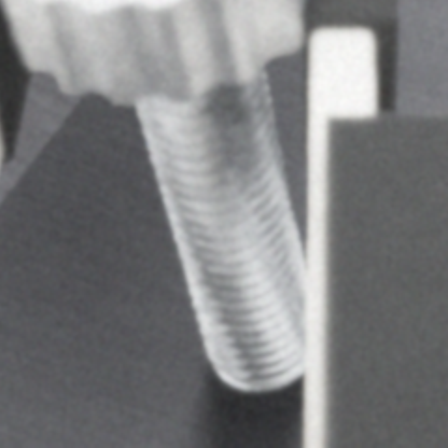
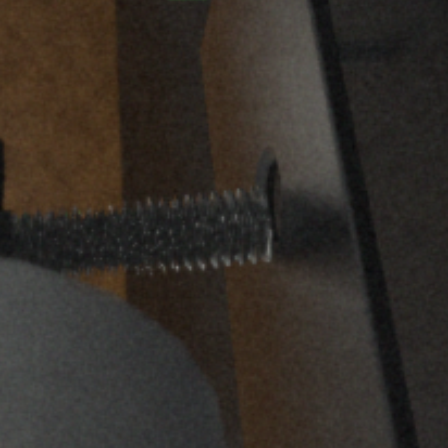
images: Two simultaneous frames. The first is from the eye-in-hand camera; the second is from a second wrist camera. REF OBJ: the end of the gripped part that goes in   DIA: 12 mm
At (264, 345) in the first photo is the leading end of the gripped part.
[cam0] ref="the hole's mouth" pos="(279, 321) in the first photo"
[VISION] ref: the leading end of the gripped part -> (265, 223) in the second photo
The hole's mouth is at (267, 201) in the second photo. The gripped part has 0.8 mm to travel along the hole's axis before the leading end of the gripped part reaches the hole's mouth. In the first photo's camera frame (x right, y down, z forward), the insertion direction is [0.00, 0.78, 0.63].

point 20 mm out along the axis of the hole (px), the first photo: (274, 201)
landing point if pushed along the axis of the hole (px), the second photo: (271, 223)
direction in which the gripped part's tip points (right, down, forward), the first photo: [0.11, 0.77, 0.63]

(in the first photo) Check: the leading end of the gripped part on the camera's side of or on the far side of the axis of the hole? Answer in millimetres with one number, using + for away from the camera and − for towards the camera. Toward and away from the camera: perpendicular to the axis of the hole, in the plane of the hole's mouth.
-3.5
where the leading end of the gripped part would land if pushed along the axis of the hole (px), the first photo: (264, 349)

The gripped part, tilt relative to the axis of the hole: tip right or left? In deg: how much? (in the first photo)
right, 7°

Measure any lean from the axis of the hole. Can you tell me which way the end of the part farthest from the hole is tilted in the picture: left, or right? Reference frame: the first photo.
Left
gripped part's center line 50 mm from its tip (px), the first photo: (181, 8)

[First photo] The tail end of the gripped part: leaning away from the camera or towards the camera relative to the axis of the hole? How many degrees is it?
0°
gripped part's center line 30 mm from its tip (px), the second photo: (67, 244)
